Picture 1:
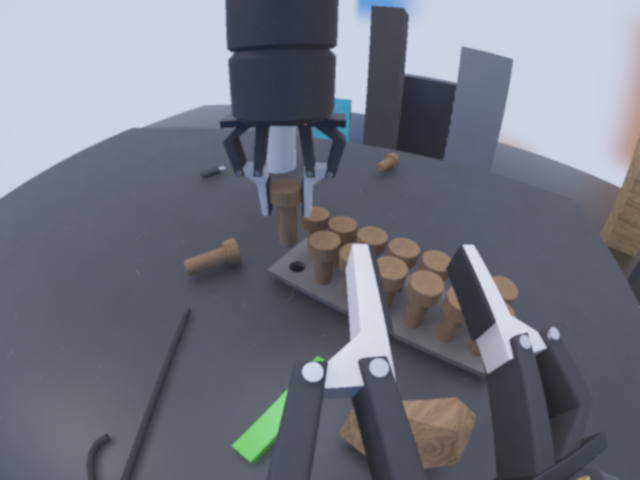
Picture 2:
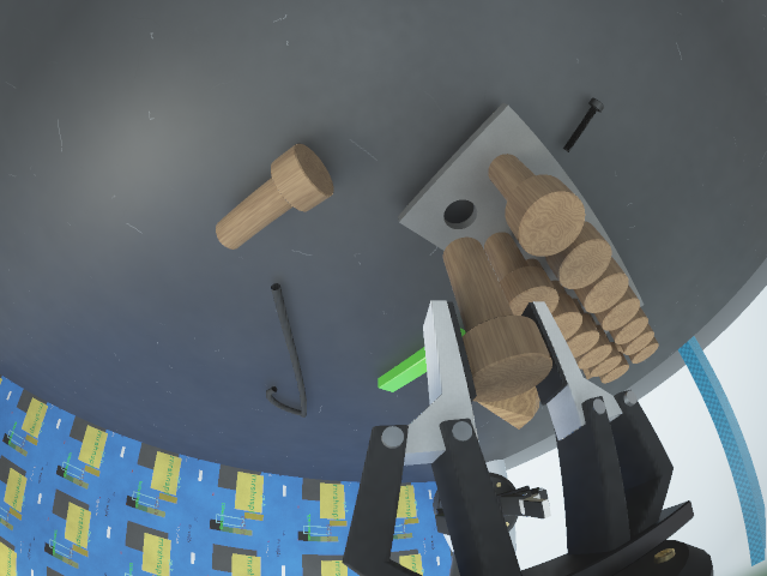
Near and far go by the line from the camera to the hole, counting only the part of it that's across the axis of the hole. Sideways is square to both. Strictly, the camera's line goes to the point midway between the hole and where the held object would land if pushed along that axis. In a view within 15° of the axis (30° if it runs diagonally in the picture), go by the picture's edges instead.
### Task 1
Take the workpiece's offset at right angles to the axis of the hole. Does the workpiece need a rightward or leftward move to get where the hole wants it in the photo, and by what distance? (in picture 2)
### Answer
Rightward, 6.2 mm
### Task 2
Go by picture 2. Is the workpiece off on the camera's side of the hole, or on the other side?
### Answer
the camera's side
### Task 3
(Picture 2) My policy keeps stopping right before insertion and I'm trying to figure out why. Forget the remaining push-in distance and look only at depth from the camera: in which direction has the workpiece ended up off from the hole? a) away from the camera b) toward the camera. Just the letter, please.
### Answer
b
